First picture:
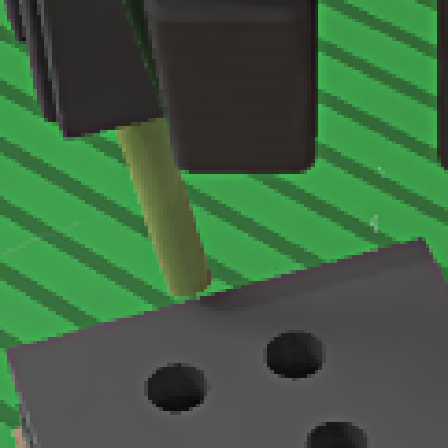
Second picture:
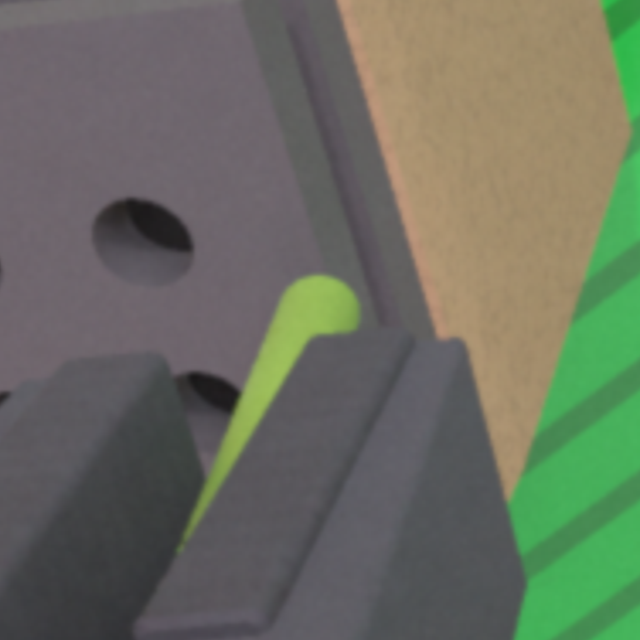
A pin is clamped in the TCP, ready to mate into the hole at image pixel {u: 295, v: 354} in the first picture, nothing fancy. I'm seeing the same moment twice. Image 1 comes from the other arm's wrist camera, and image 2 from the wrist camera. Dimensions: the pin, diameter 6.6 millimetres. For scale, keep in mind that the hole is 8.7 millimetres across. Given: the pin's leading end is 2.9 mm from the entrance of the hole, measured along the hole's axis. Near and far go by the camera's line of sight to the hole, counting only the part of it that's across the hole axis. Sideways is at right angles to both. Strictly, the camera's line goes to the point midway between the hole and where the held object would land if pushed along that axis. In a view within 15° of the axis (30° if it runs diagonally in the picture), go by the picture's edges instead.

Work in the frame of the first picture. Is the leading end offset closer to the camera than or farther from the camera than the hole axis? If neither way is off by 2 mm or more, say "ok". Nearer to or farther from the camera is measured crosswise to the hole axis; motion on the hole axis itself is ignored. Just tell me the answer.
farther

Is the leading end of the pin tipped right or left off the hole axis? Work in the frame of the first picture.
right

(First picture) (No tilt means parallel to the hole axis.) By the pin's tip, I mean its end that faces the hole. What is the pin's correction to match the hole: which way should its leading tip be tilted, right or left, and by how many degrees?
Left, 10 degrees

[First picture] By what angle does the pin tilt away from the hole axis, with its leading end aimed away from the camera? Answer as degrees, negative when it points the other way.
-12

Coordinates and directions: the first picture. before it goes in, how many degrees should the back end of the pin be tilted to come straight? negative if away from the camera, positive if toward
+12°

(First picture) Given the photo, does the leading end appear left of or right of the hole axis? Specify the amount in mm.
14.0 mm left

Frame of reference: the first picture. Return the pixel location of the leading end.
(190, 286)

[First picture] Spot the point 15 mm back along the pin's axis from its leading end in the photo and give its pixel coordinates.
(163, 200)

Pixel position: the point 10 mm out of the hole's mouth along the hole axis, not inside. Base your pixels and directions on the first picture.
(293, 307)

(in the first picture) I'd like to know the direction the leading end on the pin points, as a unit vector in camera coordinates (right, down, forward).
[0.19, 0.72, 0.67]

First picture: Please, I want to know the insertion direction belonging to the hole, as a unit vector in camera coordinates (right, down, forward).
[0.00, 0.59, 0.81]

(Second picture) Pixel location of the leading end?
(320, 309)

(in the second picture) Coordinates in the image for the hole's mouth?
(204, 413)

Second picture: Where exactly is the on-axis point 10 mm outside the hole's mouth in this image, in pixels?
(160, 473)

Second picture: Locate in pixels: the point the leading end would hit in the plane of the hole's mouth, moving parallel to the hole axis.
(331, 294)

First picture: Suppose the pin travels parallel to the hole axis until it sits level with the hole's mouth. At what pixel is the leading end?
(192, 300)
